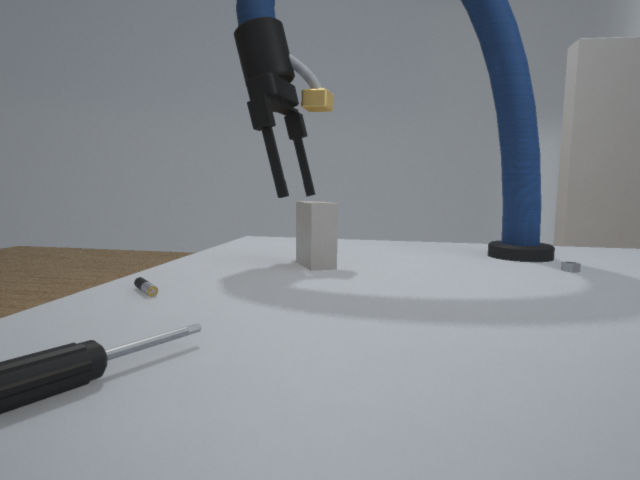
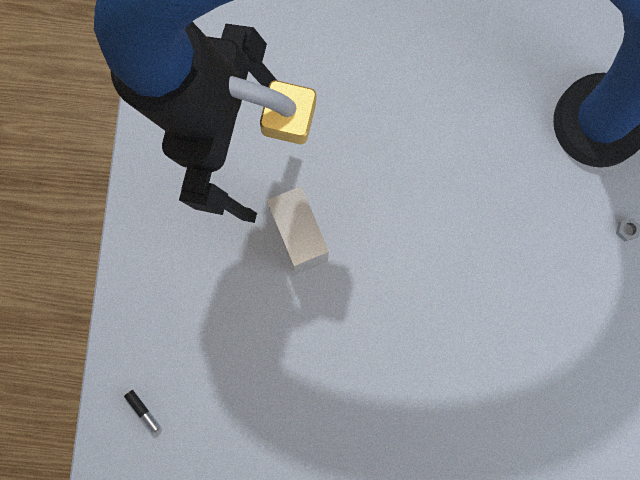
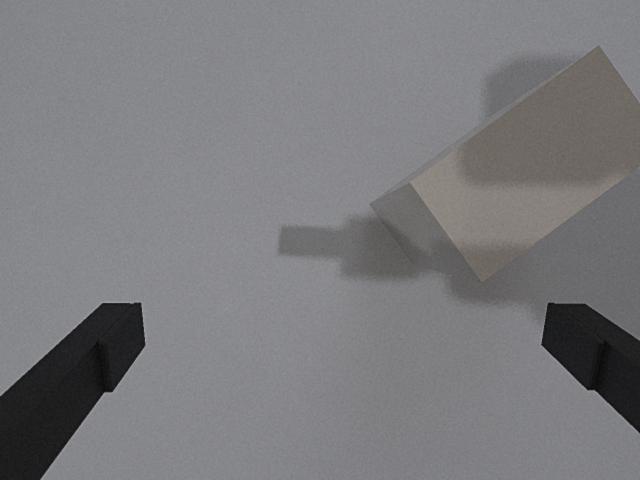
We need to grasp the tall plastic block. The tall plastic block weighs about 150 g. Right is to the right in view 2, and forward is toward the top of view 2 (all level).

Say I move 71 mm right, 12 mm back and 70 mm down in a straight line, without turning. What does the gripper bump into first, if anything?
The tall plastic block
